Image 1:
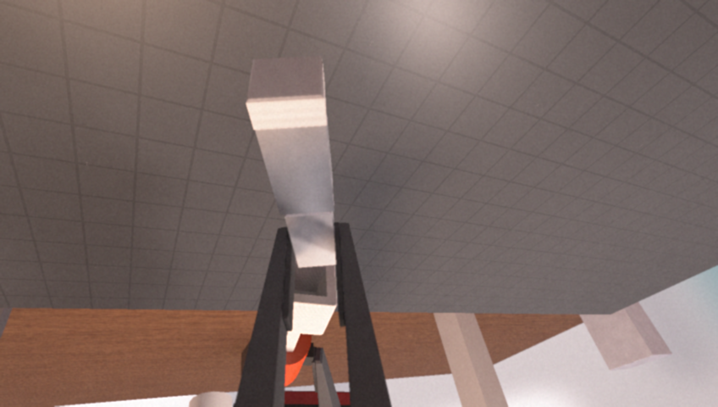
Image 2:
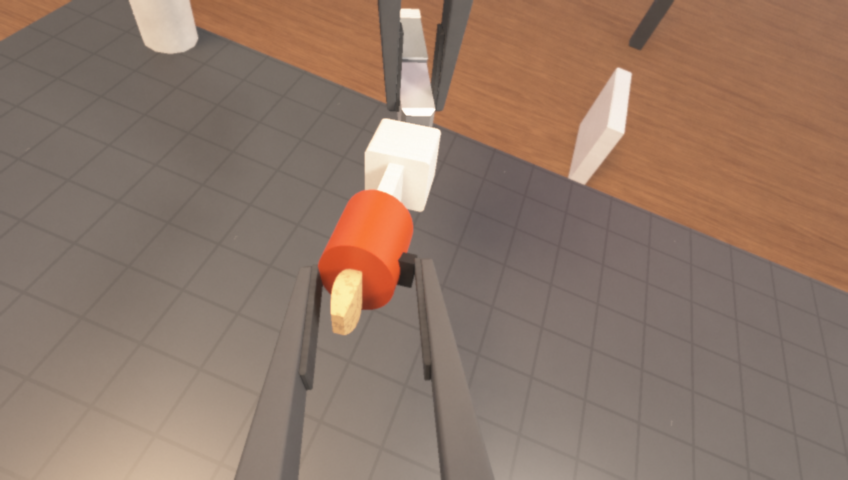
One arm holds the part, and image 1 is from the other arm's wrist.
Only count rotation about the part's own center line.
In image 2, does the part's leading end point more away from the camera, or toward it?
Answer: away
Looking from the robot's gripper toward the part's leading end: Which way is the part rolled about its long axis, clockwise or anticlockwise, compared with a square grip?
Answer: clockwise
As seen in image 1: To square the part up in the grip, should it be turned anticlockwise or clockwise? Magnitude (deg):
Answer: clockwise, 6 degrees
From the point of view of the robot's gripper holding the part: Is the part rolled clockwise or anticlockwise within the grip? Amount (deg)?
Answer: clockwise, 6 degrees
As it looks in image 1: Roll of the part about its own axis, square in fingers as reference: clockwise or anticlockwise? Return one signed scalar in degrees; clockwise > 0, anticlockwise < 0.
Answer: -6
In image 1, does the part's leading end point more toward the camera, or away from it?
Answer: toward
